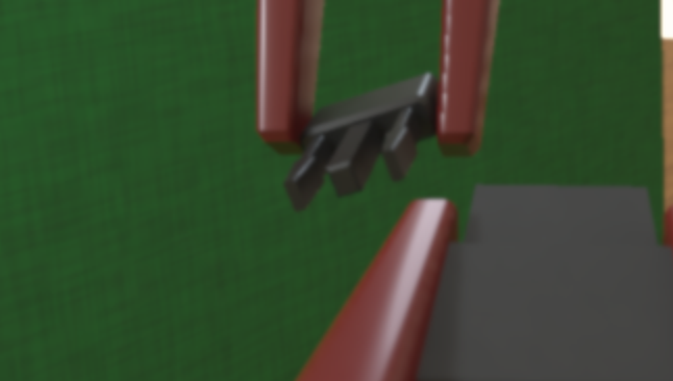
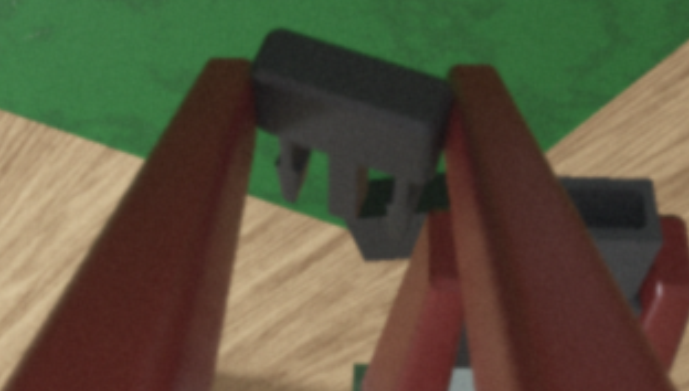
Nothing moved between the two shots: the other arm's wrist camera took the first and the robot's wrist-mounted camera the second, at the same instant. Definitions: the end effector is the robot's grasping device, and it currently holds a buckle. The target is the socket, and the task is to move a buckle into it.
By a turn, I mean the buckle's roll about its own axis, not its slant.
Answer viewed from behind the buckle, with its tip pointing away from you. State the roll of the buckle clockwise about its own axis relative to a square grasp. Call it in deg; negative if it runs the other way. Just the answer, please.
19

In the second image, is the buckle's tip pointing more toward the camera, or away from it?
away
